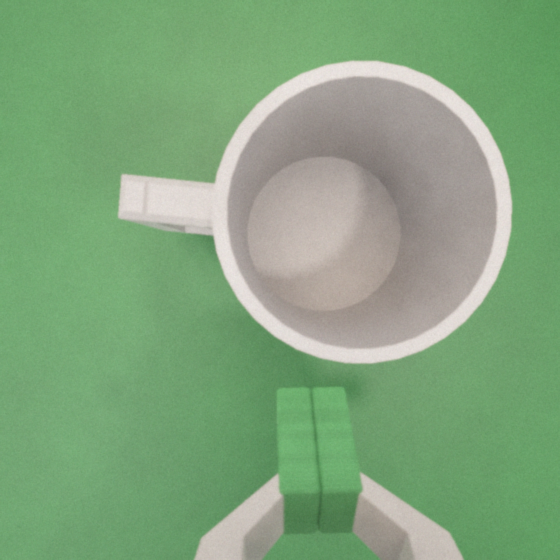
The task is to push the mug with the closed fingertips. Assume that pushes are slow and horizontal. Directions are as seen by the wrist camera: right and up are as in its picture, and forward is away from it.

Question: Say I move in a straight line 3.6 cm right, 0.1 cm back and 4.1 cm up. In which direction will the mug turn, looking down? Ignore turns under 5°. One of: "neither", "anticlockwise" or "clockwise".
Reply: anticlockwise

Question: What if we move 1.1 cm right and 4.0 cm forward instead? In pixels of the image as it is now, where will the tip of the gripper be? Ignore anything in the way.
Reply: (331, 378)

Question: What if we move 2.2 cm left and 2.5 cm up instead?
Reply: (236, 327)

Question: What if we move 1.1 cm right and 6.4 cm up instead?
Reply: (345, 195)

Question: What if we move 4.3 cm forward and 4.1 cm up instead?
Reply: (302, 275)

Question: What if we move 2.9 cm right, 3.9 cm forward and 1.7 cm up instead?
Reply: (378, 336)

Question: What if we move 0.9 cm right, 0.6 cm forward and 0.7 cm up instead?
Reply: (338, 381)

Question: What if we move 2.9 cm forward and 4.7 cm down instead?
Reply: (305, 512)

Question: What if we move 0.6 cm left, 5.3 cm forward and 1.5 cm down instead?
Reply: (286, 407)
